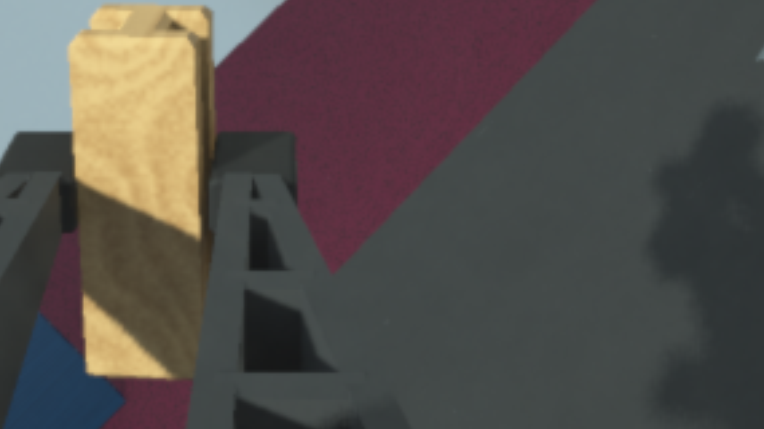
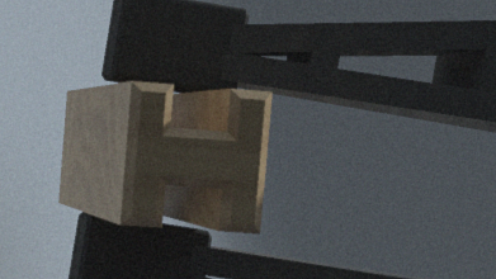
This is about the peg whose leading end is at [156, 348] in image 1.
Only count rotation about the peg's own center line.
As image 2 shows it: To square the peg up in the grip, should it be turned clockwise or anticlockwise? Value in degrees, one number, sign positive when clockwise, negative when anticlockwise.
5

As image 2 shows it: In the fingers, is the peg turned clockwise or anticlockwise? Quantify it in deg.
Anticlockwise, 5°
